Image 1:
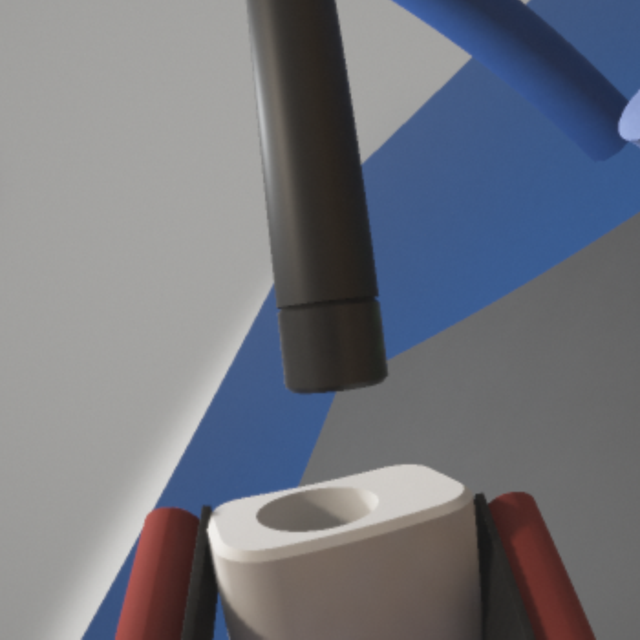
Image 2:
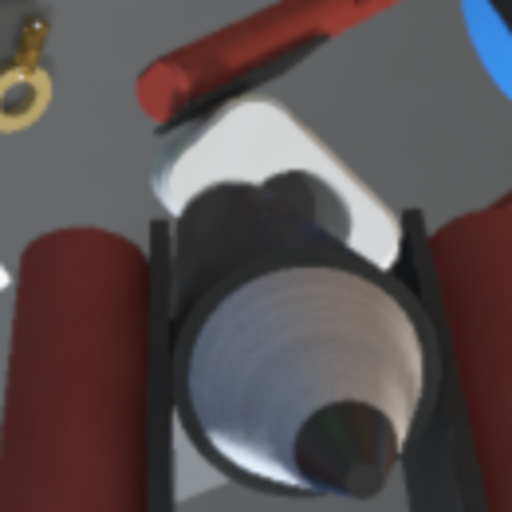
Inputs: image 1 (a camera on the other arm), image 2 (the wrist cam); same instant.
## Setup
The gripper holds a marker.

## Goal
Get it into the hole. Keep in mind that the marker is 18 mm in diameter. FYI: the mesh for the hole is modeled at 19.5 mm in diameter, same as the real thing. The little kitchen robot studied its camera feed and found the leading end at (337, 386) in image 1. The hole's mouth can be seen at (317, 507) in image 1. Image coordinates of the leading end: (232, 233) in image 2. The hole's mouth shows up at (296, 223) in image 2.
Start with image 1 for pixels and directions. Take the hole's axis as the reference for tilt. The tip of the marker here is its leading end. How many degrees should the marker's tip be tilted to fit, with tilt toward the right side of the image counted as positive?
2°

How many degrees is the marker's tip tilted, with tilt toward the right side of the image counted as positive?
-2°

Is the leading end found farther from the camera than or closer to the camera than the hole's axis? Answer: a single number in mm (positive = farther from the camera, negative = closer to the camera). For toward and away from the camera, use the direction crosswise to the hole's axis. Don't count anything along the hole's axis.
11.4

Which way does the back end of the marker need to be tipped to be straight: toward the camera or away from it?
The back end needs to be tipped toward the camera.

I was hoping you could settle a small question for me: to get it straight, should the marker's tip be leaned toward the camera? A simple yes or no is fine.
No

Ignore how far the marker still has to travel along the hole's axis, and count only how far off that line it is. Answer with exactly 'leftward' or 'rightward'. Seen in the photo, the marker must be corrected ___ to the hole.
leftward

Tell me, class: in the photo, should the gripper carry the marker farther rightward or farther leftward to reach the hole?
It should carry it farther leftward.
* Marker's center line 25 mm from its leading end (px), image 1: (321, 245)
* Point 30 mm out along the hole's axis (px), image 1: (290, 326)
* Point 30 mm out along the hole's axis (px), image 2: (328, 237)
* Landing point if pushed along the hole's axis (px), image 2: (220, 225)
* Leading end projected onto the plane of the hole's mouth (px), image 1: (350, 480)

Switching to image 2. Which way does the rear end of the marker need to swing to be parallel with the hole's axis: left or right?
Right
